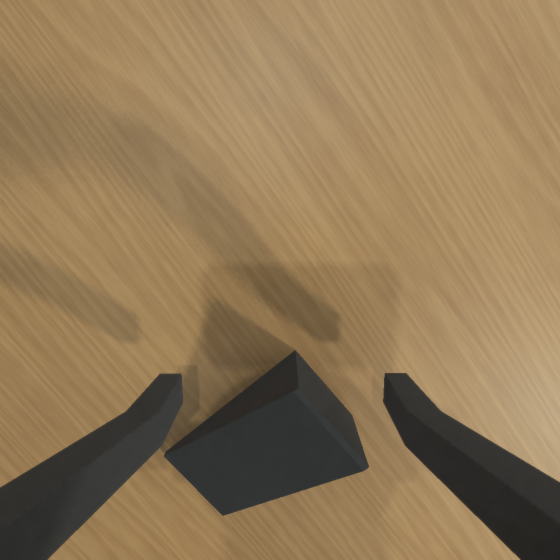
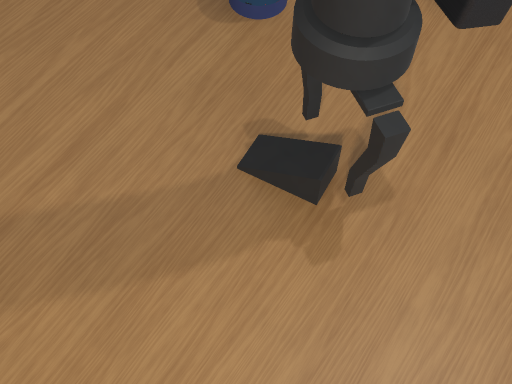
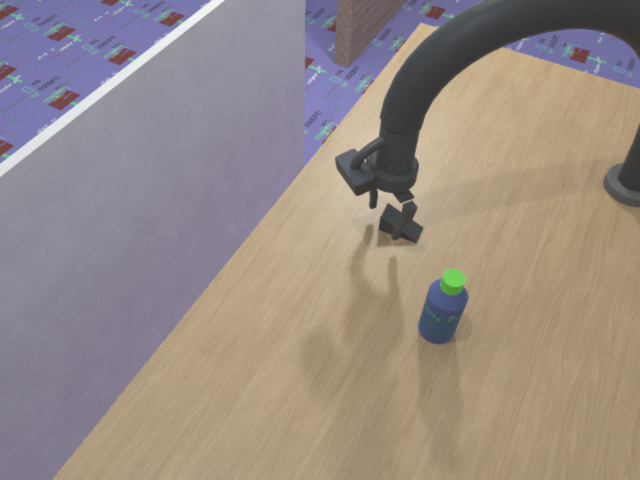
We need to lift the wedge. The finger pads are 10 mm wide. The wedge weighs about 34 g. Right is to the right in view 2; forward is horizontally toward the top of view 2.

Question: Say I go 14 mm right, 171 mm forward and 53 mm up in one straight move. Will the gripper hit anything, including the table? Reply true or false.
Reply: false
